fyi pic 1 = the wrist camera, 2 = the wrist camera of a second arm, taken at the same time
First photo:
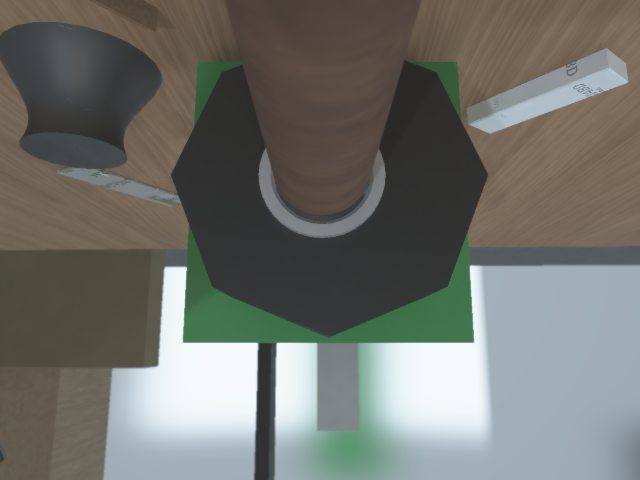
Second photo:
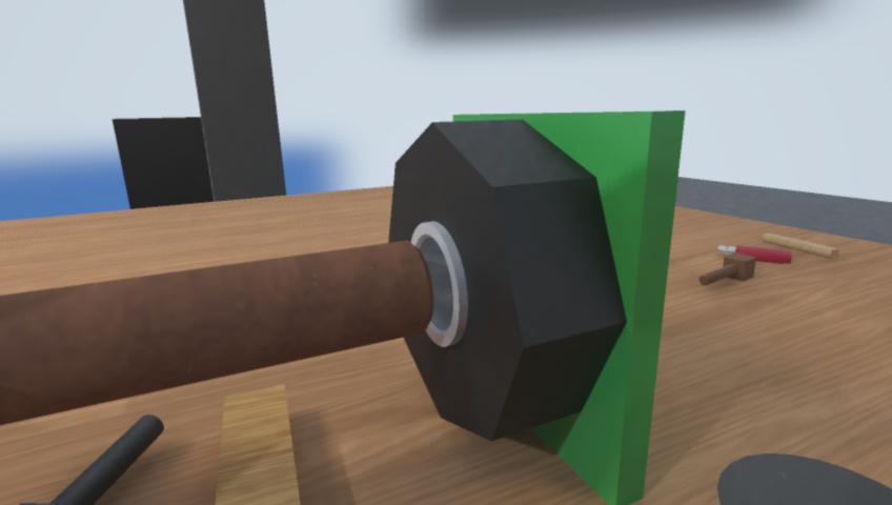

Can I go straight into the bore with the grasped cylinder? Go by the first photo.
Yes. It's lined up and straight, so slide it straight in.

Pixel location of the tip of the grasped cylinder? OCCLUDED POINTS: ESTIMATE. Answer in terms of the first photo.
(322, 169)

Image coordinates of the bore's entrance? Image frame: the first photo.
(322, 173)

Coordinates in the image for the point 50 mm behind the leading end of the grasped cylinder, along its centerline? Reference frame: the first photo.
(322, 90)

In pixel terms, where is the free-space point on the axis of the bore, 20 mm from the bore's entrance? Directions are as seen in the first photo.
(322, 150)

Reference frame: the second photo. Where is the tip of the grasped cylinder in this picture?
(417, 286)

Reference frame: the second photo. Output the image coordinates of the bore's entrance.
(431, 284)

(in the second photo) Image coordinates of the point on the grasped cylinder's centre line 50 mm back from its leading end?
(251, 315)

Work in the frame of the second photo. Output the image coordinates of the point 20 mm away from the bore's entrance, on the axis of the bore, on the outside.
(371, 295)

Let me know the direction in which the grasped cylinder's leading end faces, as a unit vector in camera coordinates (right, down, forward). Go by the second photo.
[0.91, -0.14, 0.39]

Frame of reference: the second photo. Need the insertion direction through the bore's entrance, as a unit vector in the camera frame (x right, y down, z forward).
[0.91, -0.13, 0.39]

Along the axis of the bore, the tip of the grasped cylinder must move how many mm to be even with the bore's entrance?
4.8 mm

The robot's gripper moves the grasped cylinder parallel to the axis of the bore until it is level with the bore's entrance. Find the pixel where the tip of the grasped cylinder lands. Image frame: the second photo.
(431, 283)

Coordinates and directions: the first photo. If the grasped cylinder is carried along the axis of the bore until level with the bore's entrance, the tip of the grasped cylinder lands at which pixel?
(321, 174)
